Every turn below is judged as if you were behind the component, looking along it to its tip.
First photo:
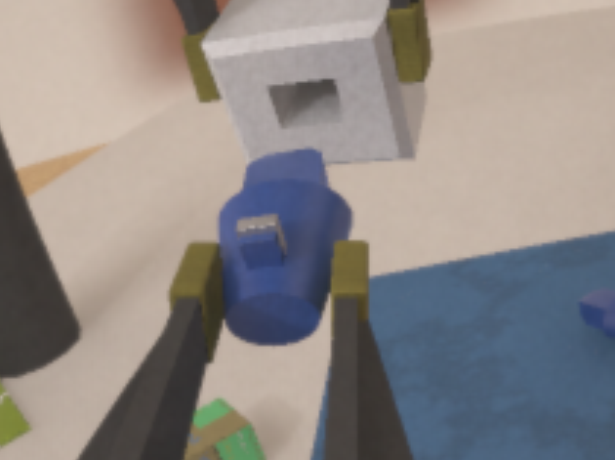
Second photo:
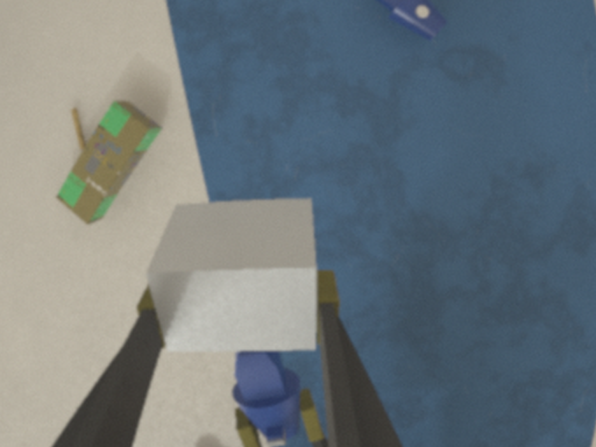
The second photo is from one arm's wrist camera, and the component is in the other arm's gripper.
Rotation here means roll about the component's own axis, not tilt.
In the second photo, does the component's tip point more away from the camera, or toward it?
toward
